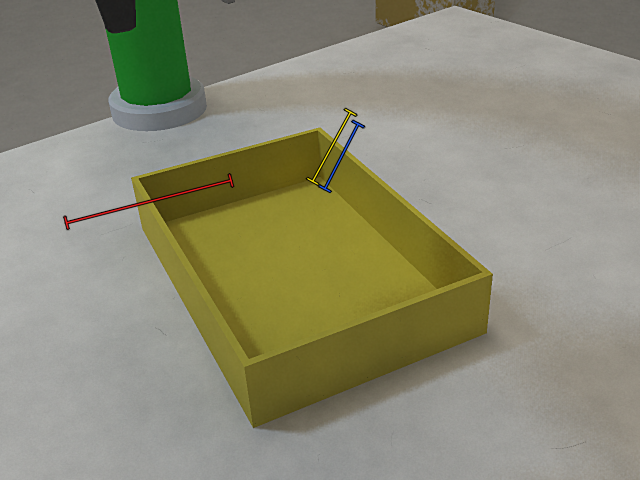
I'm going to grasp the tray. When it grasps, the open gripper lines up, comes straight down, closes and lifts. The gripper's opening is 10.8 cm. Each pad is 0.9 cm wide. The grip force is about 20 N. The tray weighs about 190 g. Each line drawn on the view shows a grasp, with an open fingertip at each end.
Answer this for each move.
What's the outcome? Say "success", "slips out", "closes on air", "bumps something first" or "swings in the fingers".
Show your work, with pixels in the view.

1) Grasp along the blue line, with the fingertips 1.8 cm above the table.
Open fingertips: (324, 188) and (358, 124)
Way in: clear.
The fingers overlap it by 2.6 cm from their tips.
Width at the pads: 1.5 cm
Once gripped, the pads press on it about 20° from head-on.
Weight: about 190 g
Center of mass: (294, 259), 10.9 cm horizontally from the middle of where it's gripped
The pads can hold that.
Answer: success
